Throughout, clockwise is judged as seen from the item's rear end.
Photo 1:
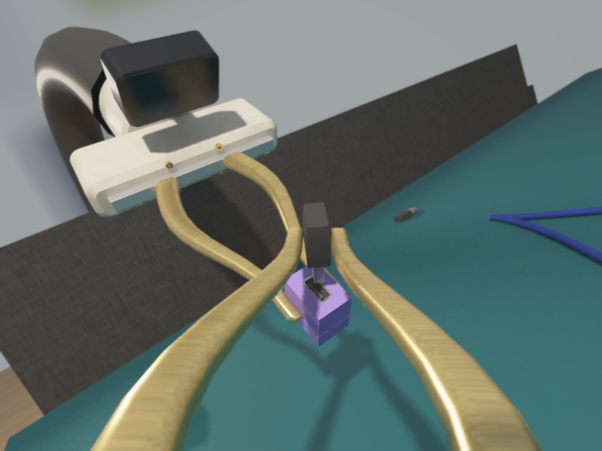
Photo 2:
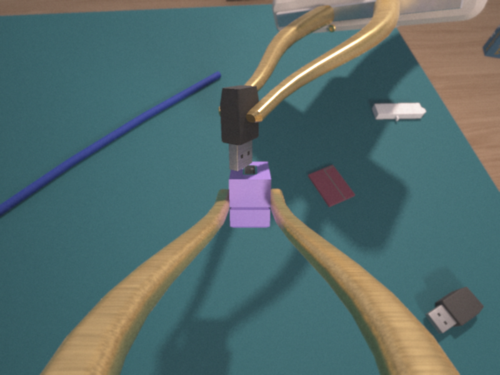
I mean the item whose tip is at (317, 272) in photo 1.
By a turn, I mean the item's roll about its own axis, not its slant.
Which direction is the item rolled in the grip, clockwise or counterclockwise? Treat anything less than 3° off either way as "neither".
counterclockwise
